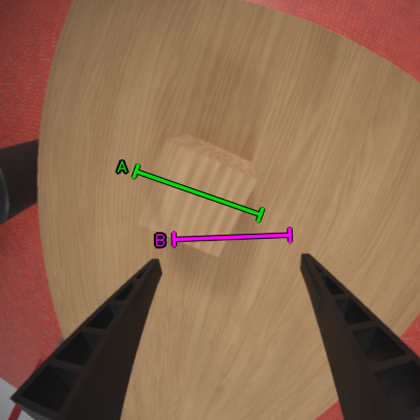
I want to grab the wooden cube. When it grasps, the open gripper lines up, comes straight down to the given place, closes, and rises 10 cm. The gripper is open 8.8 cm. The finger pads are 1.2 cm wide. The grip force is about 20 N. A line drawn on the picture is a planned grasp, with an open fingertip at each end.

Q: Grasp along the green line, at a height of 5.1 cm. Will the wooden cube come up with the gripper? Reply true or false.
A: true
